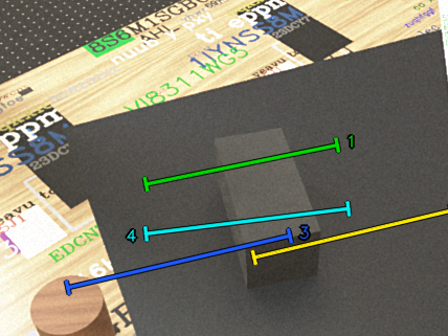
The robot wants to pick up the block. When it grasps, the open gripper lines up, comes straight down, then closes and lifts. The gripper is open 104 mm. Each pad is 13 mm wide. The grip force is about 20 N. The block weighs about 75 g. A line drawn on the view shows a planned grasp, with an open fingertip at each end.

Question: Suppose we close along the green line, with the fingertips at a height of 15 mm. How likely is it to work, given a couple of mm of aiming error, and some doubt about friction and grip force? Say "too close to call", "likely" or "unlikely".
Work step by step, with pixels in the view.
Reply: Open fingertips: (146, 184) and (337, 145)
Way in: clear.
The fingers overlap it by 19 mm from their tips.
Width at the pads: 34 mm
Once gripped, the pads press on it head-on.
Weight: about 75 g
Center of mass: (265, 205), 34 mm horizontally from the middle of where it's gripped
The pads can hold that.
Answer: likely
